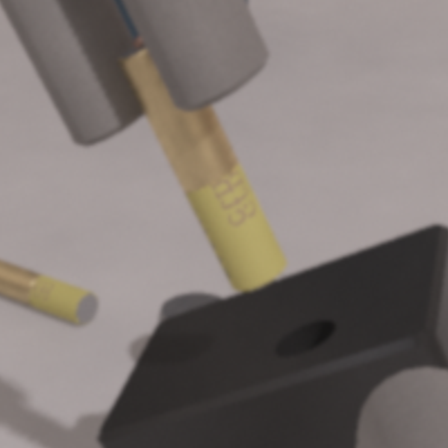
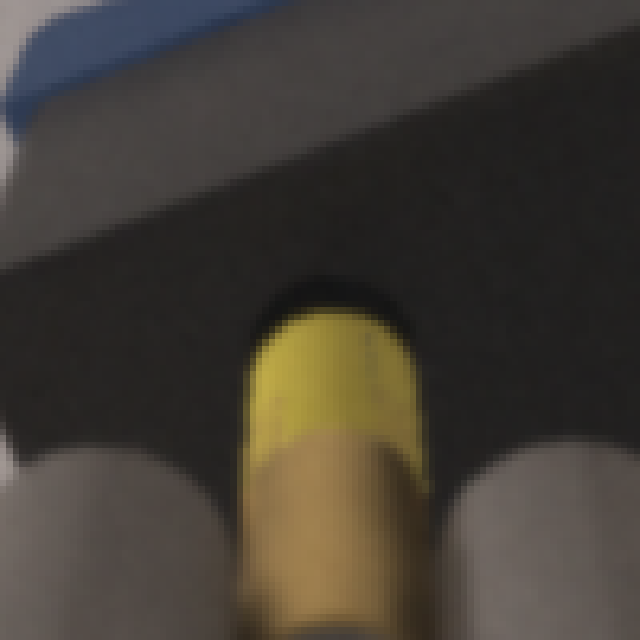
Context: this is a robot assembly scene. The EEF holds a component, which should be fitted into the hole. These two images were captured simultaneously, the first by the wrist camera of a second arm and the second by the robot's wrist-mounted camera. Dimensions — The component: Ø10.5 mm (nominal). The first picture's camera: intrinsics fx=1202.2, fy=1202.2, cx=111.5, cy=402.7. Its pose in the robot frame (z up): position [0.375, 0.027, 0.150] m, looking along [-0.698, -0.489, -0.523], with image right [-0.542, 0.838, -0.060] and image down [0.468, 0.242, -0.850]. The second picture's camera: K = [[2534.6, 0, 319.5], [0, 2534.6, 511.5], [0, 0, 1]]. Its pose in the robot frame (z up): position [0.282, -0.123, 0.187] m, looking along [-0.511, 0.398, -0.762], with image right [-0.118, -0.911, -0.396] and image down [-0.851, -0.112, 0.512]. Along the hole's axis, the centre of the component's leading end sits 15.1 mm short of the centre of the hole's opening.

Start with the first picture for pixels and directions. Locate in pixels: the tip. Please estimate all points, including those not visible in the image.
(260,276)
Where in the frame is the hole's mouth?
(305,338)
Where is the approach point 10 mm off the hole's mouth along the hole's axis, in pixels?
(282,291)
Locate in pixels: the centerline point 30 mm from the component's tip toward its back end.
(184,121)
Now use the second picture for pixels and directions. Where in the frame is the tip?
(333,387)
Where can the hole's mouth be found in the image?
(332,355)
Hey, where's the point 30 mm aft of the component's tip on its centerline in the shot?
(335,590)
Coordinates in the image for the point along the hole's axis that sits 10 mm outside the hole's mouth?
(332,407)
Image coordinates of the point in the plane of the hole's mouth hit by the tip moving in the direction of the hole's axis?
(332,309)
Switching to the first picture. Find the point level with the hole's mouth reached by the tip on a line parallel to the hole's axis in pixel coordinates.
(295,348)
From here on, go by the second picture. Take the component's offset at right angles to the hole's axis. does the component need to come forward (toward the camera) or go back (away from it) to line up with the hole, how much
back, 3.4 mm
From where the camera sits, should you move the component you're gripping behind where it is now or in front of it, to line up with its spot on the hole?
Behind
